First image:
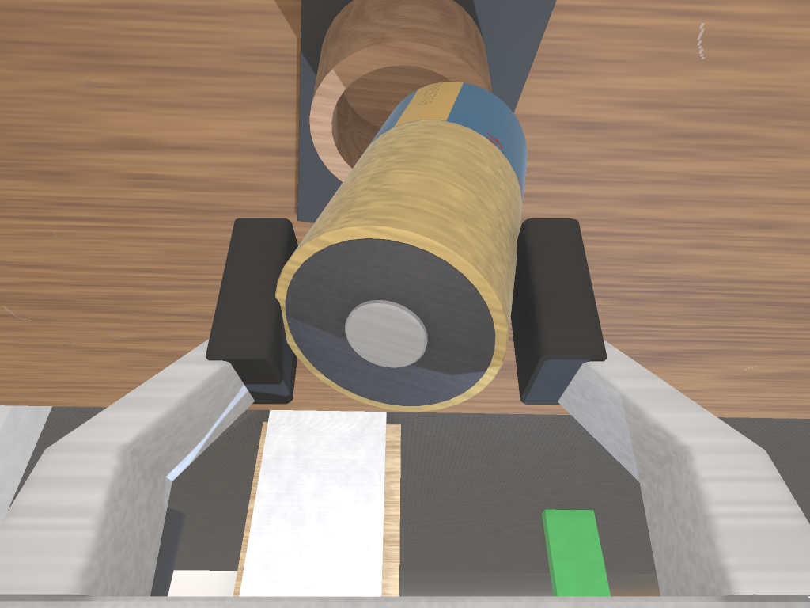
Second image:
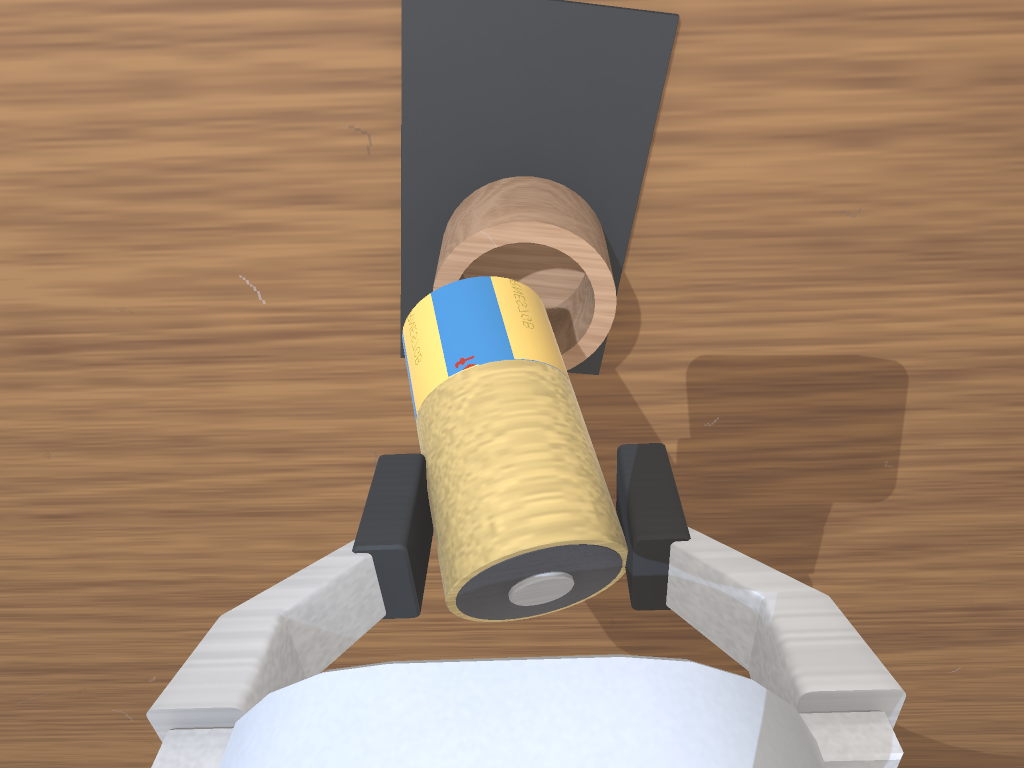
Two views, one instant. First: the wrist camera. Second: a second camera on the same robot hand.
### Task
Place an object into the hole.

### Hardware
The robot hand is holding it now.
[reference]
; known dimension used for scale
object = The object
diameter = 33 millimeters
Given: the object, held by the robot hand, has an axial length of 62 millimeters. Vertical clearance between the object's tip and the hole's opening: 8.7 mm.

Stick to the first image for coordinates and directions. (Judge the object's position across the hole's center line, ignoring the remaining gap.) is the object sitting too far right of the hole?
yes
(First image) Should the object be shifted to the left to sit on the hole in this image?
Yes
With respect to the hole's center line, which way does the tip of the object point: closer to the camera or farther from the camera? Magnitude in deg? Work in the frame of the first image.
farther, 16 degrees
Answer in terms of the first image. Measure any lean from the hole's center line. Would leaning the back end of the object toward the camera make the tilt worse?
Yes
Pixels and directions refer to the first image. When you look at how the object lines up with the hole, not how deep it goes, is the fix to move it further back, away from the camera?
No
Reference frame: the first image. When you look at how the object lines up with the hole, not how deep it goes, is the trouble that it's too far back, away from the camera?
Yes
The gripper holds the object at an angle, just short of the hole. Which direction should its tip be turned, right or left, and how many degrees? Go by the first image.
Left, 11 degrees
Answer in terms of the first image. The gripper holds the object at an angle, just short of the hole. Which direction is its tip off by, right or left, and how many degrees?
Right, 11 degrees
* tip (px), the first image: [452, 157]
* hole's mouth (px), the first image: [403, 132]
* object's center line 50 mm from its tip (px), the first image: [404, 285]
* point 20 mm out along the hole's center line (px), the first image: [402, 190]
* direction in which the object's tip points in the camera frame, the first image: [0.21, -0.60, 0.77]
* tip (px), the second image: [475, 329]
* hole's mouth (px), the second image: [524, 307]
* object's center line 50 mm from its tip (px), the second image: [525, 528]
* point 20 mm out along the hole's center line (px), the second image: [524, 356]
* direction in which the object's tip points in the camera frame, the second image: [-0.22, -0.77, 0.60]
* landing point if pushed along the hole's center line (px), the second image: [477, 309]
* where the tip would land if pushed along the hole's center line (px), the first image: [450, 133]
